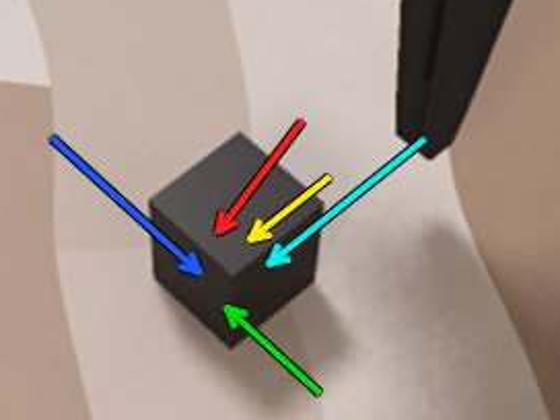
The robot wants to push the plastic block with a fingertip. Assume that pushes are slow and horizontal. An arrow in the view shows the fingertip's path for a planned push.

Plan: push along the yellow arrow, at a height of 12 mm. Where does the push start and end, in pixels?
From (328, 178) to (251, 238)

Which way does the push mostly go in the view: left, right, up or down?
left

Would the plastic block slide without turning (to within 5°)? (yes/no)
yes
